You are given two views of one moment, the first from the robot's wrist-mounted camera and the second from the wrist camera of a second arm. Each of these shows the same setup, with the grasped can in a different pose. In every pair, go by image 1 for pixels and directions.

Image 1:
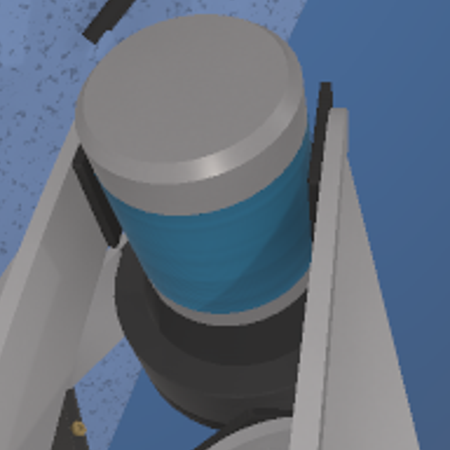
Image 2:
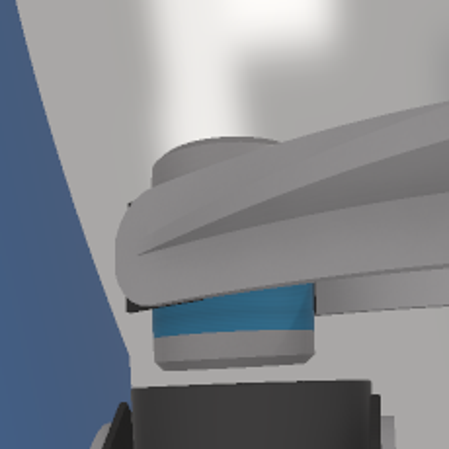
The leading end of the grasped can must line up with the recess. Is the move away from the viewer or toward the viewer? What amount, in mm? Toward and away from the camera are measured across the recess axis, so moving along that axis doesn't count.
Toward, 4 mm
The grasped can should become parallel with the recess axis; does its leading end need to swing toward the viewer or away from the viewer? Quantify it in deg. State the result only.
0°
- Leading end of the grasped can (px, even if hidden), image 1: (235, 250)
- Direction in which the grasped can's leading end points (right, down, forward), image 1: [0.06, 0.68, 0.73]

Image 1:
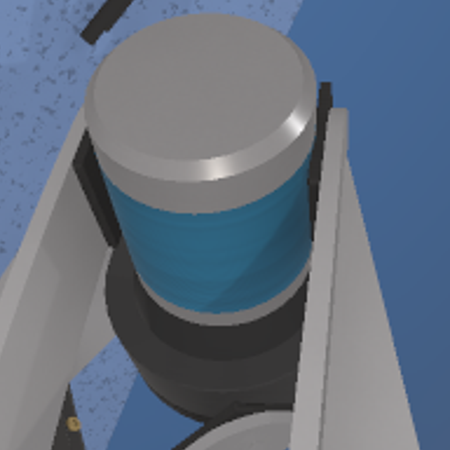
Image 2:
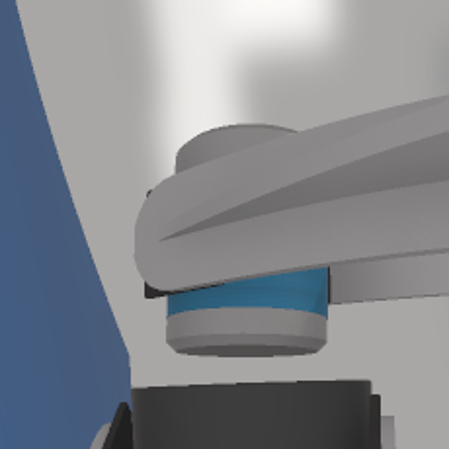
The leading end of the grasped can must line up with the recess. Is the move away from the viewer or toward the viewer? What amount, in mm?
Toward, 1 mm
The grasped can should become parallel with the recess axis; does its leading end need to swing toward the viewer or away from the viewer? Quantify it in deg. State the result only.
Toward, 1°
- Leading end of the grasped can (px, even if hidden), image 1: (223, 250)
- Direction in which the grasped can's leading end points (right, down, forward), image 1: [-0.03, 0.68, 0.73]

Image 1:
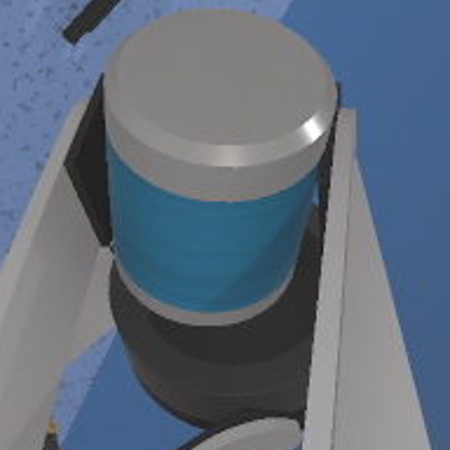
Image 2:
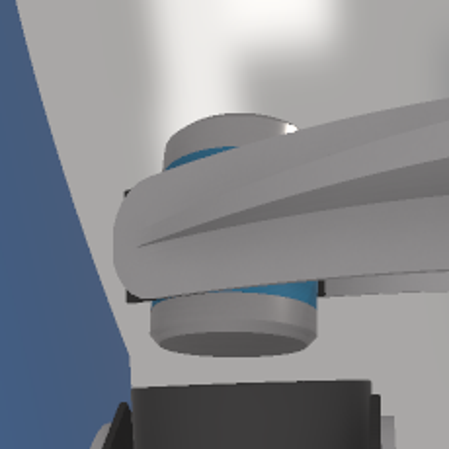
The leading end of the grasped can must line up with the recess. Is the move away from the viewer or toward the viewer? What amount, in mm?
Toward, 1 mm
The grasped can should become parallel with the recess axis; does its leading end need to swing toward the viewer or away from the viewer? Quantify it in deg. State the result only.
Away, 1°
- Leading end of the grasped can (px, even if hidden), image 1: (204, 252)
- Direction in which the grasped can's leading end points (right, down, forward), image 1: [-0.18, 0.72, 0.67]
